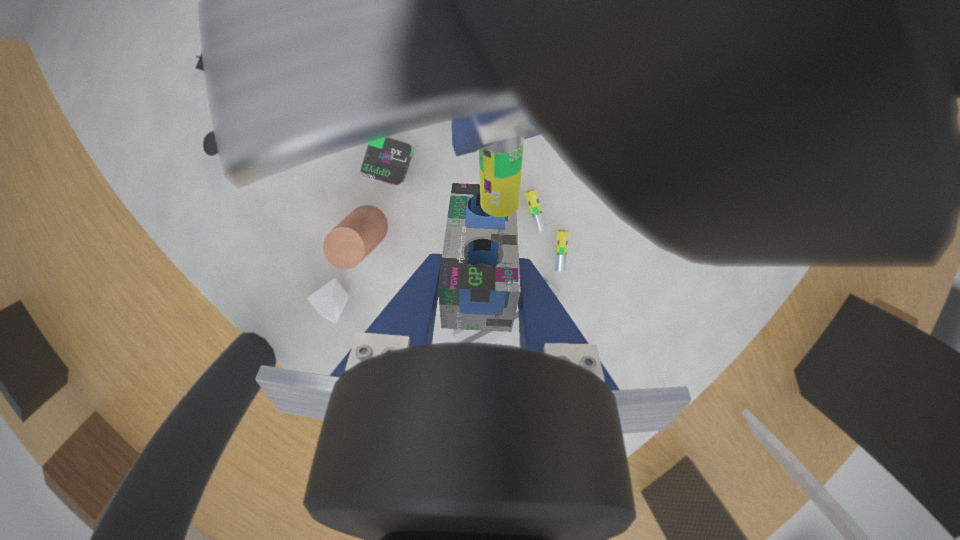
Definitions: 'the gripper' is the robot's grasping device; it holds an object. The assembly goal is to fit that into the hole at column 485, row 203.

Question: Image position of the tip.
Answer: (499, 203)
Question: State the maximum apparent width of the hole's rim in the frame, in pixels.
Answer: 35 px
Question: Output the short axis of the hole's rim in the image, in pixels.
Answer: 23 px
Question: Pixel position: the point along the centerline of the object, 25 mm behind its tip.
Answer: (500, 149)
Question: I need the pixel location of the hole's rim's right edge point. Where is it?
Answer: (503, 205)
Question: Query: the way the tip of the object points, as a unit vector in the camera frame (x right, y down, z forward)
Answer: [0.03, 0.57, 0.82]
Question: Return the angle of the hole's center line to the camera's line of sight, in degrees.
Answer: 50 degrees
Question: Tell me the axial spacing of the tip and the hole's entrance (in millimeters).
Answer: 12 mm
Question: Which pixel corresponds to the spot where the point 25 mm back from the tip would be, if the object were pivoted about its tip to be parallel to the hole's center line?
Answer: (505, 146)
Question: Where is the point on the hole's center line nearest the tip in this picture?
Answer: (487, 179)
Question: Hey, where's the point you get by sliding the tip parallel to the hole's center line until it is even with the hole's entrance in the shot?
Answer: (497, 227)
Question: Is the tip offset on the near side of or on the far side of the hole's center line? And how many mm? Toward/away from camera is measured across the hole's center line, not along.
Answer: Near side, 14 mm
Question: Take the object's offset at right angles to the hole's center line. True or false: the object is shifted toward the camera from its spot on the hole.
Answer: True
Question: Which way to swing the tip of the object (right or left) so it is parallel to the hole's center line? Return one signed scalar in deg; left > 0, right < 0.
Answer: 4
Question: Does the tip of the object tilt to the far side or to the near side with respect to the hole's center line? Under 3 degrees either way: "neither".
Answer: Far side
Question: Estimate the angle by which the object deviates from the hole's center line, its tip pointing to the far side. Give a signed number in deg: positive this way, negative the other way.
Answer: 5
